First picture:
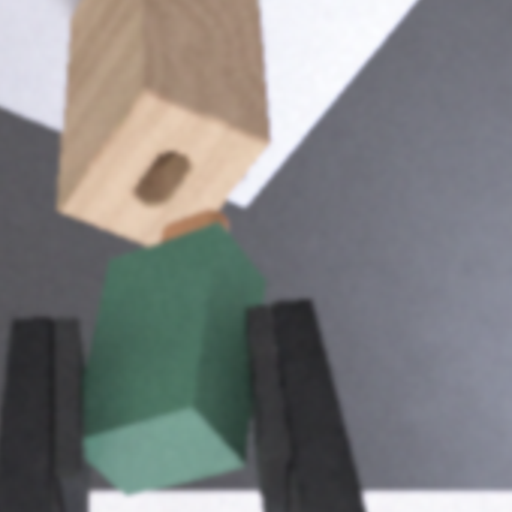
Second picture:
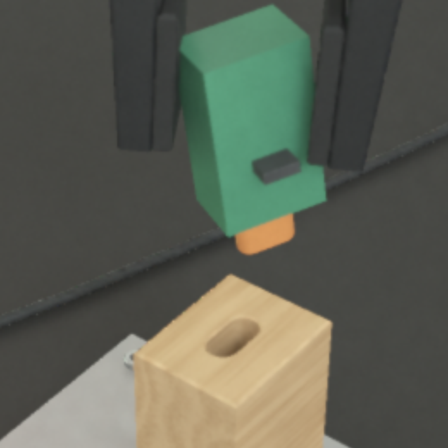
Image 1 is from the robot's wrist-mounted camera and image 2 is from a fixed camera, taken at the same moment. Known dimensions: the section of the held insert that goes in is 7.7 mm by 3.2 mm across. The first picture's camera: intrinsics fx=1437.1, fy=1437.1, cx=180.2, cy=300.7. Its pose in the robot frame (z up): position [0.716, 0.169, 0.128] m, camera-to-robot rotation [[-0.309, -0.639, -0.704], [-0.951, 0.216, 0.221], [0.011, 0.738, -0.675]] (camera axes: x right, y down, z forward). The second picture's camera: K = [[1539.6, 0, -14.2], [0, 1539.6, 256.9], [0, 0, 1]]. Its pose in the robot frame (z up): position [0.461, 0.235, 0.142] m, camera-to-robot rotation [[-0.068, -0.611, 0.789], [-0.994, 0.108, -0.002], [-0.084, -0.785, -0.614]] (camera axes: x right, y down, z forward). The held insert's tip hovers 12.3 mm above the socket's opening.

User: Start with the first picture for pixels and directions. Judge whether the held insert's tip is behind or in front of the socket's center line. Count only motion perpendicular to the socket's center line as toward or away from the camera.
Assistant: in front
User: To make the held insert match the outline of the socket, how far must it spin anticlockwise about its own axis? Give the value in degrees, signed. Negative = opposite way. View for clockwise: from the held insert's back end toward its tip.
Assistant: 28.5
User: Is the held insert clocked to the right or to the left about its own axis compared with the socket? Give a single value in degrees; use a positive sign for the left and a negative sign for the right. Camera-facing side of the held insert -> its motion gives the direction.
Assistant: -28.5
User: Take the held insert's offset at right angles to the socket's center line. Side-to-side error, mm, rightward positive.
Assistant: 3.4 mm
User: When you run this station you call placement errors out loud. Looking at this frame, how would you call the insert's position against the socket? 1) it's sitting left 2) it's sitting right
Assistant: 2
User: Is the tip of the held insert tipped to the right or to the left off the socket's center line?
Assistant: right
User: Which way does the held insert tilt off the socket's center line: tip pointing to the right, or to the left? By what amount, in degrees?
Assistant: 7.5° right
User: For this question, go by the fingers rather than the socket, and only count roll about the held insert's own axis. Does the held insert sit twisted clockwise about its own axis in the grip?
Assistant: no
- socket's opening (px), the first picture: (162, 179)
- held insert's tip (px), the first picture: (194, 226)
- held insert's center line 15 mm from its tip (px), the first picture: (177, 333)
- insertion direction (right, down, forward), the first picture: [-0.01, -0.74, 0.67]
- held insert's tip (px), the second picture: (265, 240)
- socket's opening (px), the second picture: (233, 335)
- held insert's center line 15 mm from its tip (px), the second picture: (252, 143)
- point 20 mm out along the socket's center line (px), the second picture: (235, 212)
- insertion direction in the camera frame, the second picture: [0.08, 0.78, 0.61]
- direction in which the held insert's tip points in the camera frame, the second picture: [0.21, 0.78, 0.58]
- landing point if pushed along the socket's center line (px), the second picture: (263, 314)
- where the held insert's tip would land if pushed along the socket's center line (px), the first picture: (192, 147)
